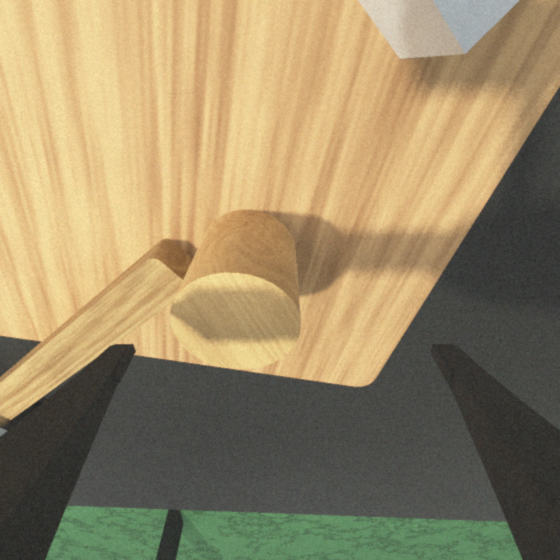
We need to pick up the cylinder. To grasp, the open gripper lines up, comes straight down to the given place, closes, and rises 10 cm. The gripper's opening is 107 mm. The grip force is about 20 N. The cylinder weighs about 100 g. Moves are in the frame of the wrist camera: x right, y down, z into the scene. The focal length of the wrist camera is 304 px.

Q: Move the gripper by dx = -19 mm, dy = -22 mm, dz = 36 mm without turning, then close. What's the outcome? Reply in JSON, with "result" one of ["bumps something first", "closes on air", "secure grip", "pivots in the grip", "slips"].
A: {"result": "secure grip"}

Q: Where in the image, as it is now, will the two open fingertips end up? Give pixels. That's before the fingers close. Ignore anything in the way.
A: (130, 284) and (353, 284)

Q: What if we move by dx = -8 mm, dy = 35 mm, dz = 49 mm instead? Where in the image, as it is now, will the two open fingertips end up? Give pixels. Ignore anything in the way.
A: (164, 392) and (368, 392)
